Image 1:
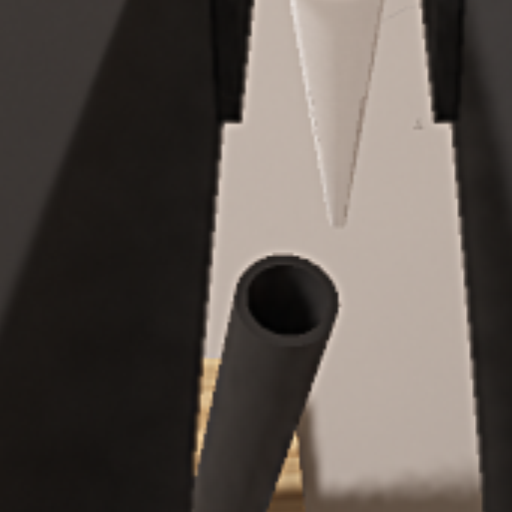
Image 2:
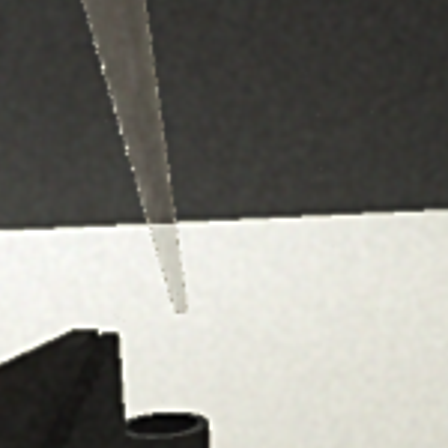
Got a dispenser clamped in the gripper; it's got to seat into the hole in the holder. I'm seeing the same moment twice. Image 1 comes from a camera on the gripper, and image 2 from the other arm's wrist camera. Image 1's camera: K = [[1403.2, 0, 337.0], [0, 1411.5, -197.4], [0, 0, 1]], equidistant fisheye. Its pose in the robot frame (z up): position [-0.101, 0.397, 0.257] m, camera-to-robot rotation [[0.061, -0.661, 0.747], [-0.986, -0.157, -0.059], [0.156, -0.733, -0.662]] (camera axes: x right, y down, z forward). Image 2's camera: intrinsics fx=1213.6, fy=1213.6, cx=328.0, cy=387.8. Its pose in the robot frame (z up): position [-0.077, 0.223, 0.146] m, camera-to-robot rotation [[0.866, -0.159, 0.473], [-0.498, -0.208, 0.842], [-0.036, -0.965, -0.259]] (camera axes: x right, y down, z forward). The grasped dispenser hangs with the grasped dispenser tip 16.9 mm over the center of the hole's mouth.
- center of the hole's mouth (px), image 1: (287, 299)
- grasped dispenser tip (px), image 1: (337, 220)
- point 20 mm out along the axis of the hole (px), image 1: (309, 221)
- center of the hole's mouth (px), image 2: (162, 424)
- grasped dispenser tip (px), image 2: (181, 312)
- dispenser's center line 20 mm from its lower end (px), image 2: (150, 170)
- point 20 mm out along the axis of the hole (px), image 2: (152, 288)
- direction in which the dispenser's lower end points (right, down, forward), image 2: [0.19, 0.97, 0.17]
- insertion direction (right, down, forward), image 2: [0.04, 0.97, 0.26]
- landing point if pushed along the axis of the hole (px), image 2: (189, 427)
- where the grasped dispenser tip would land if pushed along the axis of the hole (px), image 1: (316, 286)
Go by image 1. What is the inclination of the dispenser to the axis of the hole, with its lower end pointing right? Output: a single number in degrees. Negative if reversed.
8
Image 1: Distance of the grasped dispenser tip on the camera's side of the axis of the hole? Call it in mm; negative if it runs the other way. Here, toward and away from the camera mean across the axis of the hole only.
-3.2
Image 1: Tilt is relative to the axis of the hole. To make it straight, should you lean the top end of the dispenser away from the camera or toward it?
away
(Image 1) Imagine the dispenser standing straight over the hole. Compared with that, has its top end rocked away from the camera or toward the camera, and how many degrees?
Toward the camera, 7 degrees.
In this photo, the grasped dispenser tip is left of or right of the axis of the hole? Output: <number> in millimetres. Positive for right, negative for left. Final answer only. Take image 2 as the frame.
3.7
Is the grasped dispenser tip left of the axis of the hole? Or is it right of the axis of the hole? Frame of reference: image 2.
right
